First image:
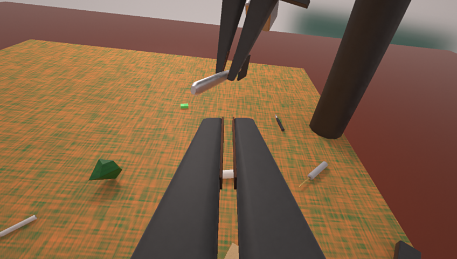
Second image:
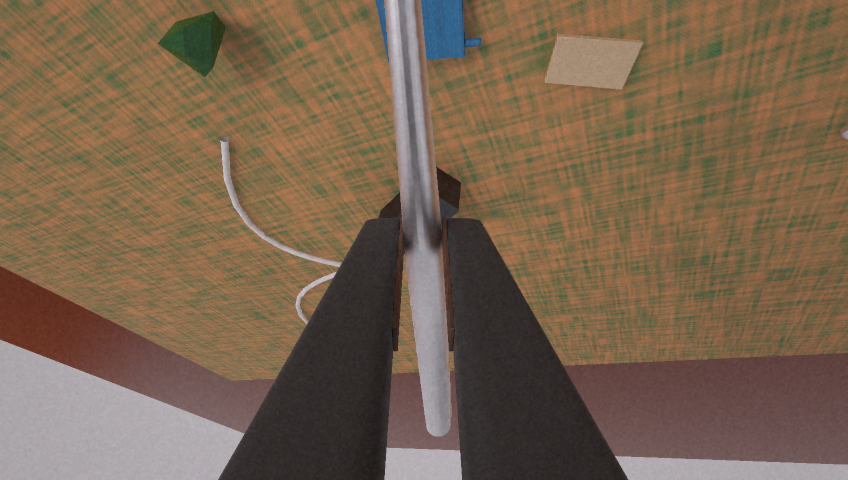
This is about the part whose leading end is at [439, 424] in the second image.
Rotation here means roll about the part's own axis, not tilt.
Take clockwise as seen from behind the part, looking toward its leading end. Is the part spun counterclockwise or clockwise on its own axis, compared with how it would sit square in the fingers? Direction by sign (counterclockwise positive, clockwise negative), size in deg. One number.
-8
